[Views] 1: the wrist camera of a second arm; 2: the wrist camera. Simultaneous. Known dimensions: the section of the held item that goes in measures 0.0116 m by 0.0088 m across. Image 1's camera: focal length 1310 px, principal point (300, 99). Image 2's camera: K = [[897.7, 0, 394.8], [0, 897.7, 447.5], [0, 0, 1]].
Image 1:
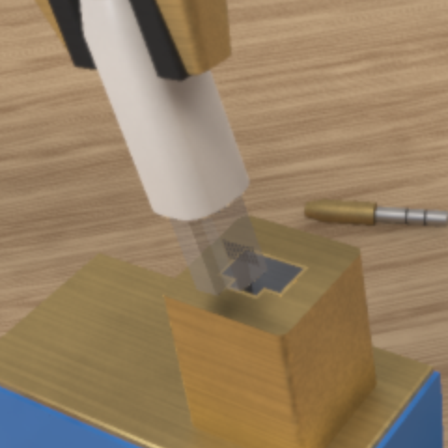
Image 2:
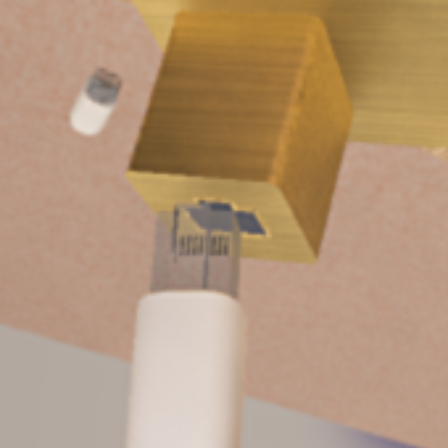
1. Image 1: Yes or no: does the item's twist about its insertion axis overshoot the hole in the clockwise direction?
Yes
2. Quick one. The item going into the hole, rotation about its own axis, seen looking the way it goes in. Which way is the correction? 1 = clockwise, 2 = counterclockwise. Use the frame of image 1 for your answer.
2
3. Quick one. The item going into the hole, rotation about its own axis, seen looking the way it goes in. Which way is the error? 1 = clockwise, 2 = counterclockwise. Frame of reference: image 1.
1
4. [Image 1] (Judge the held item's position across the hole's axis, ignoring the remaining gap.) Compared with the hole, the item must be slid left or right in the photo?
Right
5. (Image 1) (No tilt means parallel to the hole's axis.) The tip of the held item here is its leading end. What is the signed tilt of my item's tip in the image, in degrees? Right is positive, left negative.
9°
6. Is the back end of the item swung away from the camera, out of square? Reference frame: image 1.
Yes
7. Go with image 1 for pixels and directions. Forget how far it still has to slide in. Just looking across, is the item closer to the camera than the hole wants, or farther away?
closer
